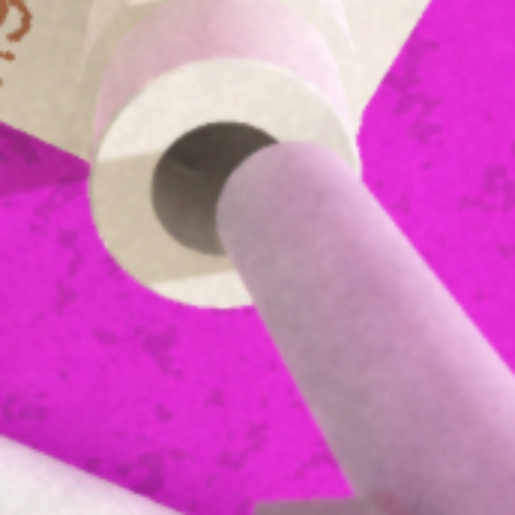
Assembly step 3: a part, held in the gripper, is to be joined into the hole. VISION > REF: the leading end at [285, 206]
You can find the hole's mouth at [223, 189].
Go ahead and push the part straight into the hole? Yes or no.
No. Swing the part's back end 10° left, pivoting on its leading end. Shift the part 5.2 mm left and 1.4 mm to the near side. Then push it straight in.

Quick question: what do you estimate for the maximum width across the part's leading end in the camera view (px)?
124

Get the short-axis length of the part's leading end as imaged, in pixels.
107

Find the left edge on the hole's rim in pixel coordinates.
[151, 199]

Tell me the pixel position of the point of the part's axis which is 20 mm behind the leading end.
[346, 301]

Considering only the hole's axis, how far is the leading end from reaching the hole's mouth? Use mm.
2.0 mm

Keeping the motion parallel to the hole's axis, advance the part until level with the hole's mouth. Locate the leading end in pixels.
[284, 196]
